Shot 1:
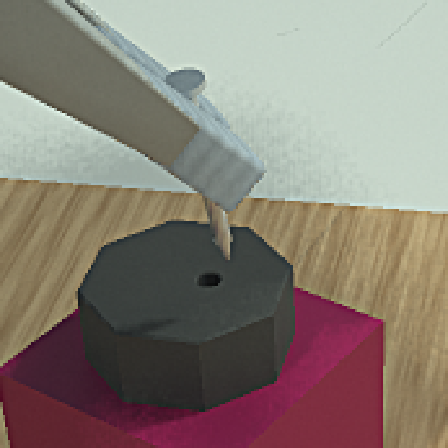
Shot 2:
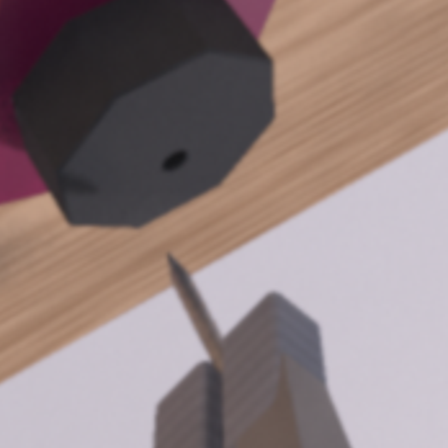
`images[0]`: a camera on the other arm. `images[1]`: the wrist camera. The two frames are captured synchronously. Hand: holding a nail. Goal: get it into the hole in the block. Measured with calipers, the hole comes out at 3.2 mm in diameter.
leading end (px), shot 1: (227,260)
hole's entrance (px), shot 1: (208,279)
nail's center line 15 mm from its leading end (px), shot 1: (203,163)
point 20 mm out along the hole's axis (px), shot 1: (197,147)
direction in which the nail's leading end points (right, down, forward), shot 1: [0.18, 0.67, 0.72]
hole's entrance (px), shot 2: (175,161)
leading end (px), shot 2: (167,253)
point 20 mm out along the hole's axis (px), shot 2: (269,302)
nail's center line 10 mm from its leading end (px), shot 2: (204,324)
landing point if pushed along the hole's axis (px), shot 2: (136,204)
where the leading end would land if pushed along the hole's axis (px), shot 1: (231,306)
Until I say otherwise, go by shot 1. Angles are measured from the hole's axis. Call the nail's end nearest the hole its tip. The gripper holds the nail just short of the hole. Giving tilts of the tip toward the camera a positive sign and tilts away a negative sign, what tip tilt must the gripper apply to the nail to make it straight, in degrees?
+3°
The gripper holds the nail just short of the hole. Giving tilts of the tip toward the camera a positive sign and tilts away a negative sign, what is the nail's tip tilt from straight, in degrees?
-3°
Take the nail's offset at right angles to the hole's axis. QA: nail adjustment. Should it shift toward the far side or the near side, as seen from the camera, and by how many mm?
Far side, 6.4 mm
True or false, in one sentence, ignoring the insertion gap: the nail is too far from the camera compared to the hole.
False, it is not too far from the camera.
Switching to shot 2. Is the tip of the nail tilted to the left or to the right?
The tip is tilted to the right.
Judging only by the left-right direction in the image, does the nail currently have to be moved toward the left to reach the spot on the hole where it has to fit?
No
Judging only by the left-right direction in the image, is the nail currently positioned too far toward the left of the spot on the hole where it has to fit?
Yes
